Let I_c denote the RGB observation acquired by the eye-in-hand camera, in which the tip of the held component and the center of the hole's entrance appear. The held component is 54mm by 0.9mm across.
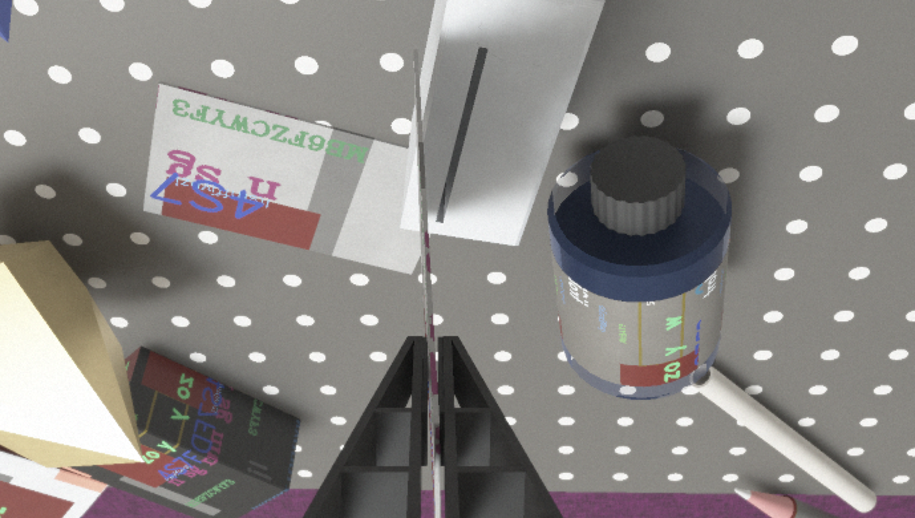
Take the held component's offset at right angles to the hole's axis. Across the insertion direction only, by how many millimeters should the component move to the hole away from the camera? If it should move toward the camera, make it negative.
+0.6 mm
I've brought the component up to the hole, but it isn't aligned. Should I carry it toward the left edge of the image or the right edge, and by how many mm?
The right edge, 9.1 mm
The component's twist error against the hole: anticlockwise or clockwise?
The twist error is anticlockwise.
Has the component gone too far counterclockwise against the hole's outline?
Yes
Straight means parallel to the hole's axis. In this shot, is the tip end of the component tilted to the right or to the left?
It's tilted to the left.
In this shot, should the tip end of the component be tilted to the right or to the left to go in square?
It should be tilted to the right.
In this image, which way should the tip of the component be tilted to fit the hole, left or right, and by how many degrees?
Right, 6 degrees
